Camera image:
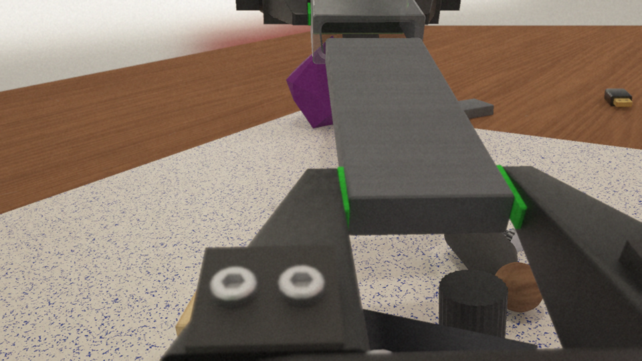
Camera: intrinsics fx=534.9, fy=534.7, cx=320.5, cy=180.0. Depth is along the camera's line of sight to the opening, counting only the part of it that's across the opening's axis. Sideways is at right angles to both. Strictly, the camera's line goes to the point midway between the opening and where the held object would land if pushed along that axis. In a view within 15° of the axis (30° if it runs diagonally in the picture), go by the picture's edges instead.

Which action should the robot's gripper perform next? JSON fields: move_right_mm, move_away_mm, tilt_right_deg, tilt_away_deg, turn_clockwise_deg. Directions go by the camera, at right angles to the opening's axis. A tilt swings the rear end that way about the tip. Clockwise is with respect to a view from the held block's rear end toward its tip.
{"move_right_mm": -0.3, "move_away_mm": 2.9, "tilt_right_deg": 0, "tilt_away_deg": 0, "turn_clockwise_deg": 0}
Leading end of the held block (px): (373,51)
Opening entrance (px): (368,39)
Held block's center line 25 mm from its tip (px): (383,82)
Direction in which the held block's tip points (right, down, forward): [-0.04, -0.55, 0.83]
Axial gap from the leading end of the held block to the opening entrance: 19.6 mm
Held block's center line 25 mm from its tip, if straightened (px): (383,82)
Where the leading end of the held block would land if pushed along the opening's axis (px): (366,32)
